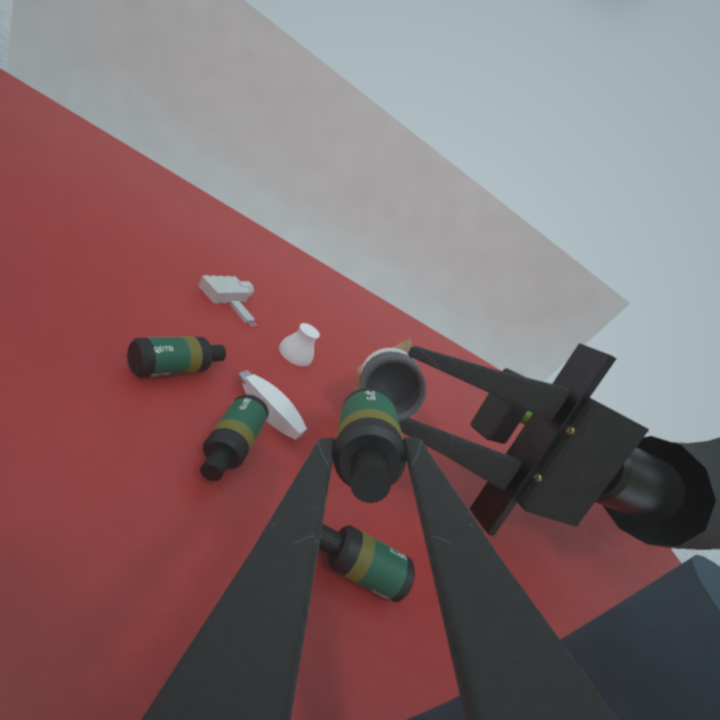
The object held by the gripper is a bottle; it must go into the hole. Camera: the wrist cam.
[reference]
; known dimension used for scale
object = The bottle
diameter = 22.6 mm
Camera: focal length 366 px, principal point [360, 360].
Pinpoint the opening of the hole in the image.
[393, 390]
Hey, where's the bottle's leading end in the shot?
[368, 412]
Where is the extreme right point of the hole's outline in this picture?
[420, 386]
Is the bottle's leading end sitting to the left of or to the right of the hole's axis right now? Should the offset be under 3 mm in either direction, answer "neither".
Left
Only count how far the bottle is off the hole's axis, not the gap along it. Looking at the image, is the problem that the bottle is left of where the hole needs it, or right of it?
It's left of it.
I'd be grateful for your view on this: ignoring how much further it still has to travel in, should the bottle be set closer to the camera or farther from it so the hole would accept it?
closer
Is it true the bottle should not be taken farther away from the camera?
Yes
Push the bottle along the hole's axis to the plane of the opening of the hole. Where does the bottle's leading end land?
[367, 396]
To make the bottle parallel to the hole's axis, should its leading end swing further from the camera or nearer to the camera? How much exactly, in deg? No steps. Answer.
0°
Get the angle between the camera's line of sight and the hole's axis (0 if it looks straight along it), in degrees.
18°
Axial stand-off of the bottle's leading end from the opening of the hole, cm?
1.98 cm
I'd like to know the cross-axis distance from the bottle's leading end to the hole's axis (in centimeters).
1.22 cm
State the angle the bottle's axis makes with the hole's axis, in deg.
0°
